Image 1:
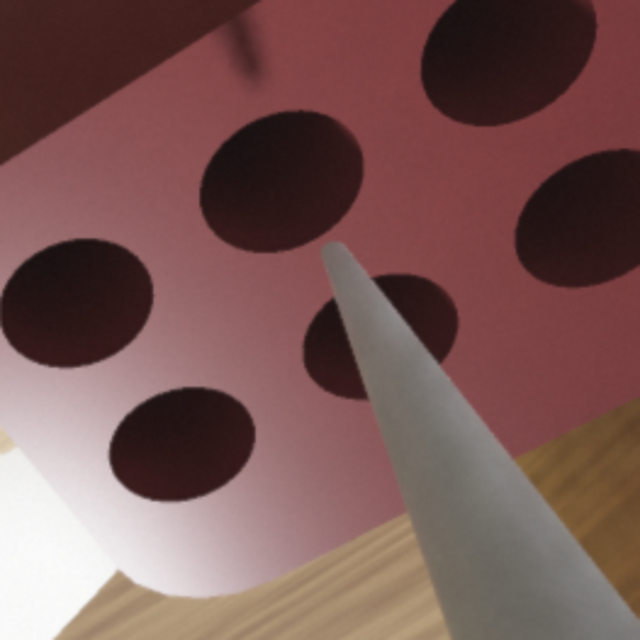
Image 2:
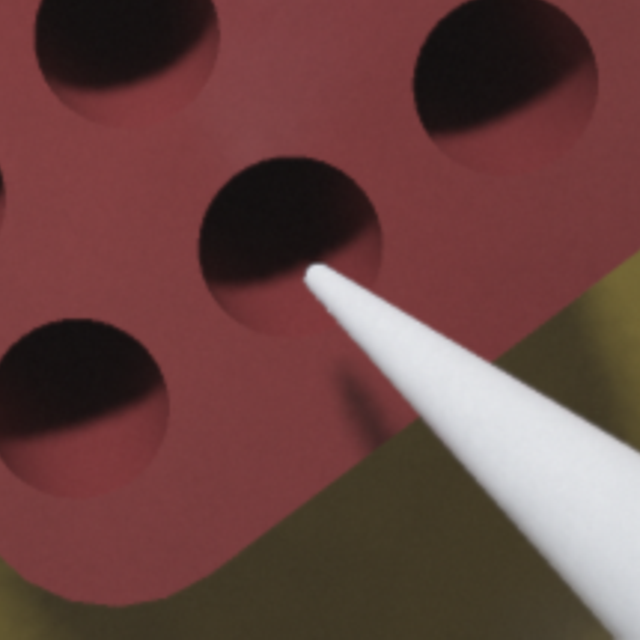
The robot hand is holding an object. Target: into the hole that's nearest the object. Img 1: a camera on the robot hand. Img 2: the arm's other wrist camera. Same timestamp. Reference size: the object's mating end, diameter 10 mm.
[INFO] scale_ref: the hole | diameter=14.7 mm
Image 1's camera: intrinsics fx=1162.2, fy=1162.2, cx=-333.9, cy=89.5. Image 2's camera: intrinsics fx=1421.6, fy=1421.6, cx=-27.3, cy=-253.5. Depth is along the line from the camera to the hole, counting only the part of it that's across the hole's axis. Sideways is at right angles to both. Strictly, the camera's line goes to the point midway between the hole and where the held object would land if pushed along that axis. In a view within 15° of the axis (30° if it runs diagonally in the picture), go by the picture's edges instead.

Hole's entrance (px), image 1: x=281, y=183
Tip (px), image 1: x=333, y=251
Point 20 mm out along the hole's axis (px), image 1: x=411, y=308
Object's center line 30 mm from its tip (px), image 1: x=474, y=509
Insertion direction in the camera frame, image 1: [0.00, -0.40, 0.92]
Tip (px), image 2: x=318, y=278
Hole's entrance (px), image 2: x=290, y=247
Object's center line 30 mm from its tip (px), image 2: x=585, y=501
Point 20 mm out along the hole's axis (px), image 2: x=359, y=366
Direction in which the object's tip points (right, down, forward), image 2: [-0.23, -0.02, 0.97]
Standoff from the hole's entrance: 9 mm
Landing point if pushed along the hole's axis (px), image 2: x=289, y=229
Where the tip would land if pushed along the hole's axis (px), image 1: x=279, y=197
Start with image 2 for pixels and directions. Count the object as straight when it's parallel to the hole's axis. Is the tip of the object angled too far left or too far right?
Too far left
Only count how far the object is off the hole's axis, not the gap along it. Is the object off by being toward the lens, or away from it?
Toward the lens, 1 mm.
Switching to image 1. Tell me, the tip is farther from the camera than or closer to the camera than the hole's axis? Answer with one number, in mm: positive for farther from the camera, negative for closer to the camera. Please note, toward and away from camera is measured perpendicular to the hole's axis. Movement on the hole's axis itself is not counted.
+1
